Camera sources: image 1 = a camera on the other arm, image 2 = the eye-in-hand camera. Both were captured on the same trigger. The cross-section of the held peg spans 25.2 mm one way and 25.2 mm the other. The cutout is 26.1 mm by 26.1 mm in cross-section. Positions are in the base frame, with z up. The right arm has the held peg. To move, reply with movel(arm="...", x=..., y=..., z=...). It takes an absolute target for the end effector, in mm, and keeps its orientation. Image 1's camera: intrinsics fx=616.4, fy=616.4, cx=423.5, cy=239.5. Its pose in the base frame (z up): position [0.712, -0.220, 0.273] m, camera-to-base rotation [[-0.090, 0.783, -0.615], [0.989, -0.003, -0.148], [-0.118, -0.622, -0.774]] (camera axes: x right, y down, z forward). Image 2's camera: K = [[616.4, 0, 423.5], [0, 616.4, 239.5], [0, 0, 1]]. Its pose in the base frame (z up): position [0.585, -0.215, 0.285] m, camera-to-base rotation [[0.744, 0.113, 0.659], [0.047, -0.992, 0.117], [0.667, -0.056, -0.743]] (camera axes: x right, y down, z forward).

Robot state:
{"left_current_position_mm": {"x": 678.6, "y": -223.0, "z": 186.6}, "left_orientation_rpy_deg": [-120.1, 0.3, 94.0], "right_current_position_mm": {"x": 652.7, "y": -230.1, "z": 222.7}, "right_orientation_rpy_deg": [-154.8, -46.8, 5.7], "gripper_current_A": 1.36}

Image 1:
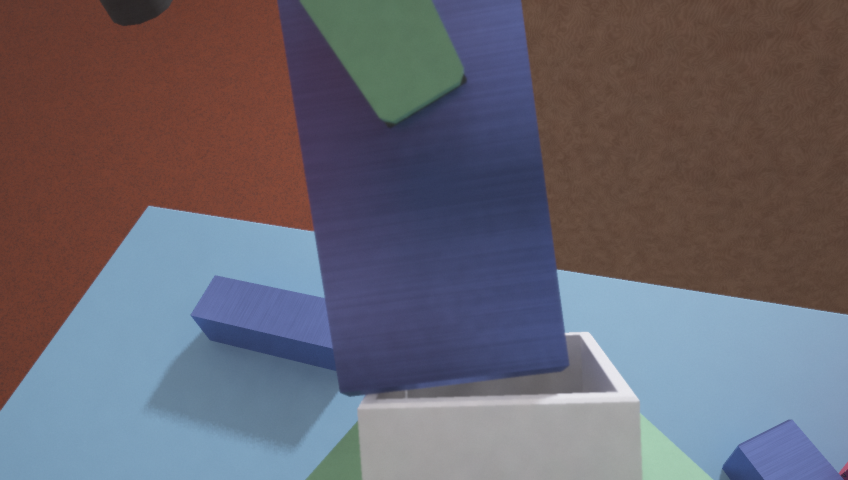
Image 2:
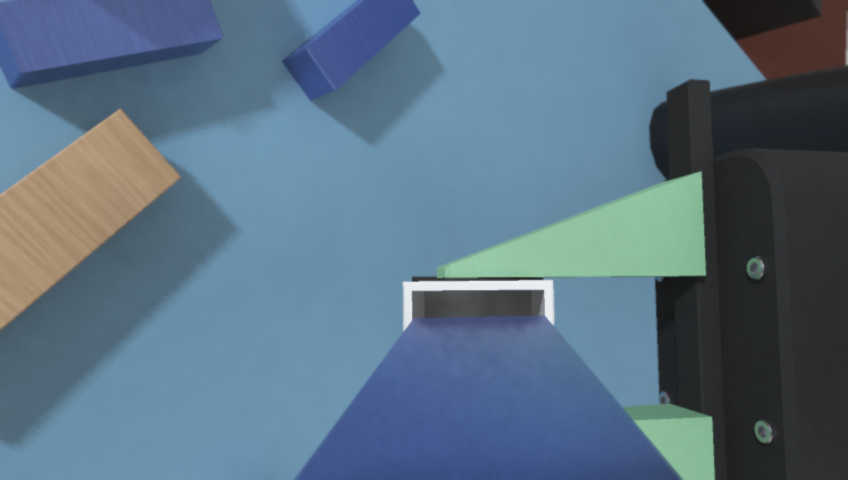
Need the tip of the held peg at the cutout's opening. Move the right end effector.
movel(arm="right", x=652.9, y=-225.5, z=221.7)
